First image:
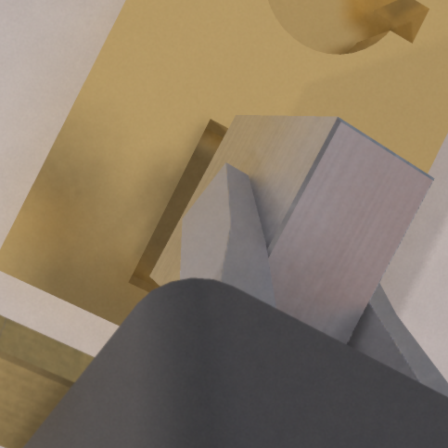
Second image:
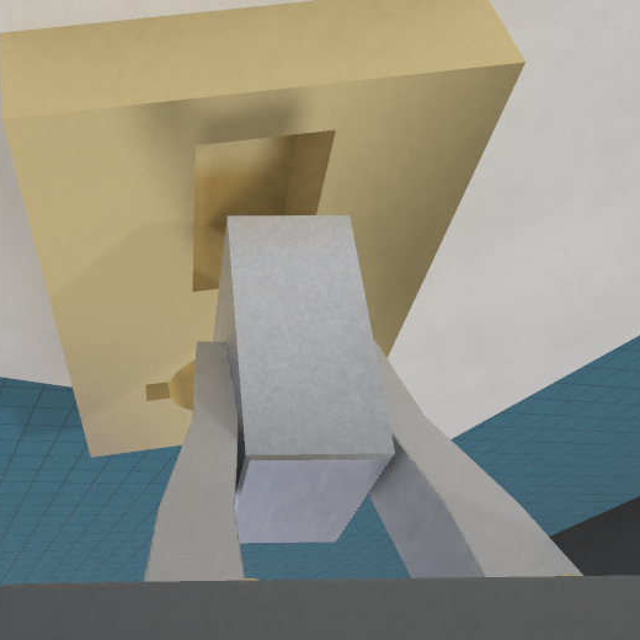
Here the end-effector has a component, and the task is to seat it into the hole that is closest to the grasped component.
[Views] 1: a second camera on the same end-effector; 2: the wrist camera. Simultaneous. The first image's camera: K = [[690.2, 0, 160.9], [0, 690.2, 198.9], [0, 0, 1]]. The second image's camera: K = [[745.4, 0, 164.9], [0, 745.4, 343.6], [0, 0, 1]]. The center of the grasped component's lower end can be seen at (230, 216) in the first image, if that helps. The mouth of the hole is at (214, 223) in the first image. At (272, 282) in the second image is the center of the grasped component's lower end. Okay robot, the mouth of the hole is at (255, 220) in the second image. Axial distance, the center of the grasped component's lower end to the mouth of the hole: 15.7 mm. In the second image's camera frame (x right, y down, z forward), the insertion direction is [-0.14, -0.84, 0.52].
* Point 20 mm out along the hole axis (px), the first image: (233, 231)
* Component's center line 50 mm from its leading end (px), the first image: (325, 255)
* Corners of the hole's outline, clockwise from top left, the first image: (210, 118), (298, 165), (218, 325), (128, 282)
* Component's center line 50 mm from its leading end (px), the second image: (296, 495)
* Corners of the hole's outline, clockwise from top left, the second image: (195, 145), (336, 129), (301, 278), (192, 292)
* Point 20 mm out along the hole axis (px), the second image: (273, 290)
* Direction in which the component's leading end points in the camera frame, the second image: [-0.01, -0.85, 0.53]
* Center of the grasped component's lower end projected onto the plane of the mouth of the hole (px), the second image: (258, 229)
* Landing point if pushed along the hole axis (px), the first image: (216, 211)

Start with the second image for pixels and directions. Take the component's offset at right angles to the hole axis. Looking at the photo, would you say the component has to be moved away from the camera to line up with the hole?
No

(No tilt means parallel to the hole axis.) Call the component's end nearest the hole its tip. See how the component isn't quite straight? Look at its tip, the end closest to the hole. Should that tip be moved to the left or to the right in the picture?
Left

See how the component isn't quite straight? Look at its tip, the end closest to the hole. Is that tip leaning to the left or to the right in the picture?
Right

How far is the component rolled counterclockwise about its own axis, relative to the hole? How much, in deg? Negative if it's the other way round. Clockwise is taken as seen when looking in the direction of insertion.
-2

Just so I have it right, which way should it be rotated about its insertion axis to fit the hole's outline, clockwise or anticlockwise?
Anticlockwise

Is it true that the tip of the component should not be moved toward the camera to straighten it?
No

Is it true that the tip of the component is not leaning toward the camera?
Yes

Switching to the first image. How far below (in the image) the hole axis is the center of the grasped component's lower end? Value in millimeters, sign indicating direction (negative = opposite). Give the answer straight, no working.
-3

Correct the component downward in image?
Yes
